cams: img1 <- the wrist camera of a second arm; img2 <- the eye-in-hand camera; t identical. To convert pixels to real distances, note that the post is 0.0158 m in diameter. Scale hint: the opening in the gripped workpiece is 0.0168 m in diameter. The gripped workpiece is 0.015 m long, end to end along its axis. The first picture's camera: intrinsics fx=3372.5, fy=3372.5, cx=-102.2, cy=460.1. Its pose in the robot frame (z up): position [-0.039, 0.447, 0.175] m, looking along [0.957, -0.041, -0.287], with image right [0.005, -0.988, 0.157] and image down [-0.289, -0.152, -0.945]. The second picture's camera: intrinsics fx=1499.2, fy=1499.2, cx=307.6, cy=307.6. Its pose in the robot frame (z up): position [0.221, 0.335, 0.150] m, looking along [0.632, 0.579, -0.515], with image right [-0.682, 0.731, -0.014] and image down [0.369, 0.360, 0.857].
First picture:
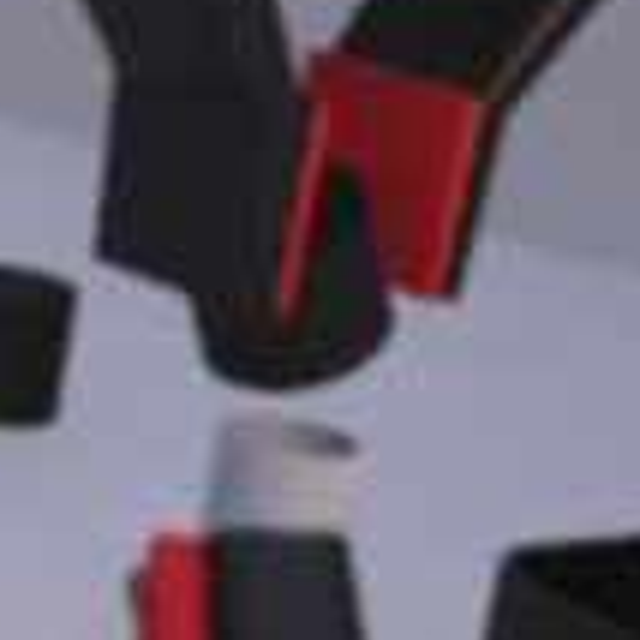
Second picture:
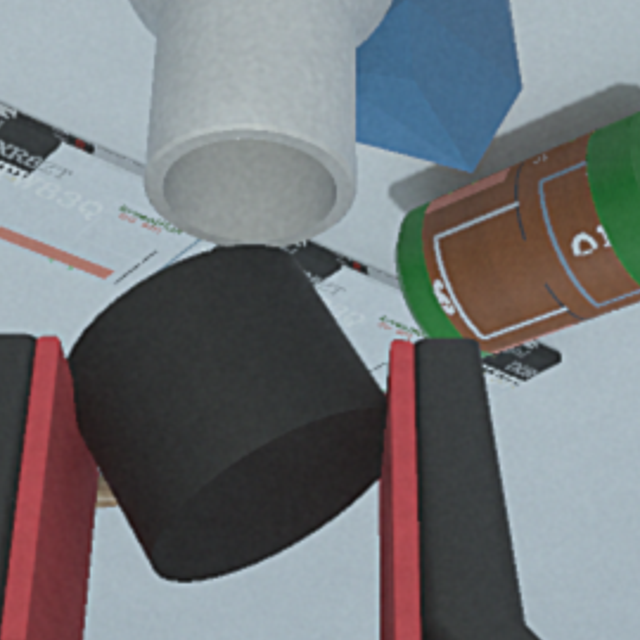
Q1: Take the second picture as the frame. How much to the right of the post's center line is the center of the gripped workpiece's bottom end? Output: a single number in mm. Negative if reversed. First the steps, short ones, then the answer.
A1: Leading end at [182, 333], post at [250, 192]
Gap along the axis ≈ 8.6 mm
Pushed straight on, it lands at [188, 238]
Its miss has a component of 58.8 px to the left
Scale that way ≈ 13.17 px/mm
Offset = 58.8 / 13.17 = 4.5 mm
=> -4.5
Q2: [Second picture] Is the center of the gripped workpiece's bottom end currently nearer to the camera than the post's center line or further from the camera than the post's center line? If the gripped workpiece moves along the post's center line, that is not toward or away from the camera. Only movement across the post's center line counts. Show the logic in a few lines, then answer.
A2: The second picture: leading end at [182, 333], post at [250, 192]
The first picture: leading end at [296, 335], post at [294, 436]
Let g be the gap along the axis, d the offset away from the second picture's camera, and s the offset to the right in the second picture
s ≈ -4.5 mm
In the second picture it looks 10.8 mm out along the axis: 0.82 g + 0.58 d + 0.01 s = 10.8
In the first picture it looks -1.9 mm across the axis (right is positive): -0.74 d - 0.68 s = -1.9
Solving: g = 8.5 mm, d = 6.7 mm
=> Further
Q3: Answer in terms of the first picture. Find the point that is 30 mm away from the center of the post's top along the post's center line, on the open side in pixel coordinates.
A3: [352, 150]
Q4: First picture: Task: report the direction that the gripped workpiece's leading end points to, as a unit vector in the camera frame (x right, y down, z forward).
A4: [0.24, 0.78, 0.58]
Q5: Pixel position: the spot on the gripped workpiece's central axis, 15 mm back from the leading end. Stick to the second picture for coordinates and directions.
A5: [278, 494]
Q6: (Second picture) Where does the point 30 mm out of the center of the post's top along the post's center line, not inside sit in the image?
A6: [233, 575]
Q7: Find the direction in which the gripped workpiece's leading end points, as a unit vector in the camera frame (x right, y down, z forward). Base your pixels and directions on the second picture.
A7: [-0.49, -0.75, 0.44]
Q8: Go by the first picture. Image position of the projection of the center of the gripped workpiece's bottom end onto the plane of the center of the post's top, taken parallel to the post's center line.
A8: [280, 413]
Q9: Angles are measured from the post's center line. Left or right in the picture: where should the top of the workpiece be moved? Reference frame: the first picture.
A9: Right
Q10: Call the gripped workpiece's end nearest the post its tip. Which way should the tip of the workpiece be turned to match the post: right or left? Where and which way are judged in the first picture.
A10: Left
